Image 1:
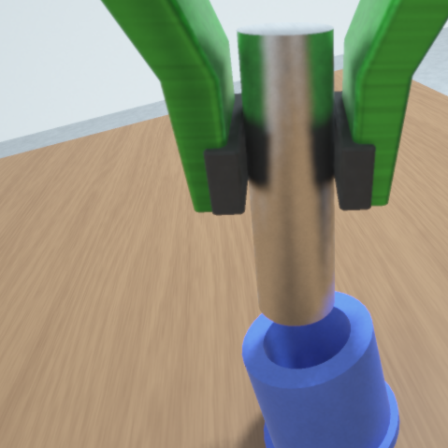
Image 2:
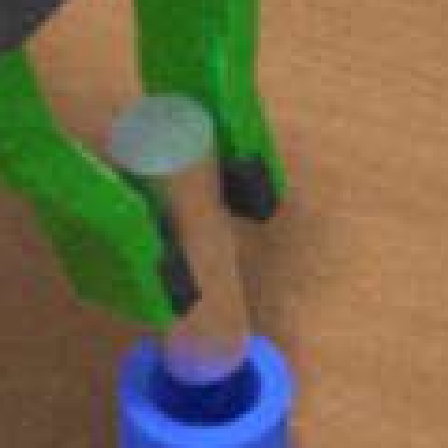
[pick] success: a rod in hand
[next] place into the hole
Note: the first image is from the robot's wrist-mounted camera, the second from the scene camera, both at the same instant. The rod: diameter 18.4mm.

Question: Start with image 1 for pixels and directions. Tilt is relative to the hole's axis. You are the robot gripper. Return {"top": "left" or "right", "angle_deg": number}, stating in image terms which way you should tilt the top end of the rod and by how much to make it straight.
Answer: {"top": "left", "angle_deg": 11}
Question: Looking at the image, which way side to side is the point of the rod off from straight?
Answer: Left
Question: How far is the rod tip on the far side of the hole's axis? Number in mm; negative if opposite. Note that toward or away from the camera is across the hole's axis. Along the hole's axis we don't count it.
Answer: -1
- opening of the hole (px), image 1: (306, 333)
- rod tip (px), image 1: (296, 299)
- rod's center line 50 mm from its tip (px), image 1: (288, 96)
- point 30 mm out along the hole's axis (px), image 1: (278, 232)
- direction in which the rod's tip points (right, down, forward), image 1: [0.01, 0.92, 0.40]
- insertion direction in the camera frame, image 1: [0.20, 0.89, 0.40]
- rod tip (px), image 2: (202, 343)
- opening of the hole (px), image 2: (204, 385)
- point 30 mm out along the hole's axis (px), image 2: (205, 274)
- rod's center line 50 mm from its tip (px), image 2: (169, 181)
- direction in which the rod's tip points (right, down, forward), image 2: [0.10, 0.66, 0.75]
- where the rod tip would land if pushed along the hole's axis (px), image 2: (202, 383)
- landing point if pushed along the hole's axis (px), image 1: (306, 335)
